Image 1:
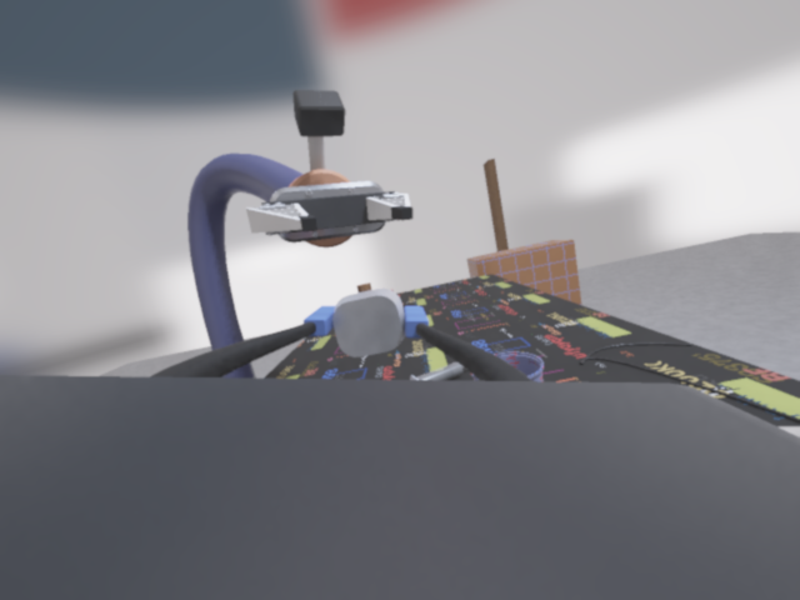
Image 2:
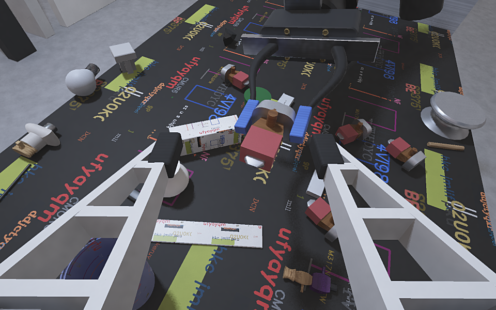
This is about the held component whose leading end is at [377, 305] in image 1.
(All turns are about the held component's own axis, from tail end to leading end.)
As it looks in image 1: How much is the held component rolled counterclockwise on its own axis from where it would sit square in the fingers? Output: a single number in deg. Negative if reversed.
12.9
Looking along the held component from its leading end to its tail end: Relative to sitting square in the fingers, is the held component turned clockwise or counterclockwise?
Clockwise
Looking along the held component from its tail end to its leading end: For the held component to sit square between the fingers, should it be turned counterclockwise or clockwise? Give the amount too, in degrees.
12.9 deg clockwise
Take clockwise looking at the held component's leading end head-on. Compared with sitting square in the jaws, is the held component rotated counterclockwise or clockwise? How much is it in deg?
12.9 deg clockwise
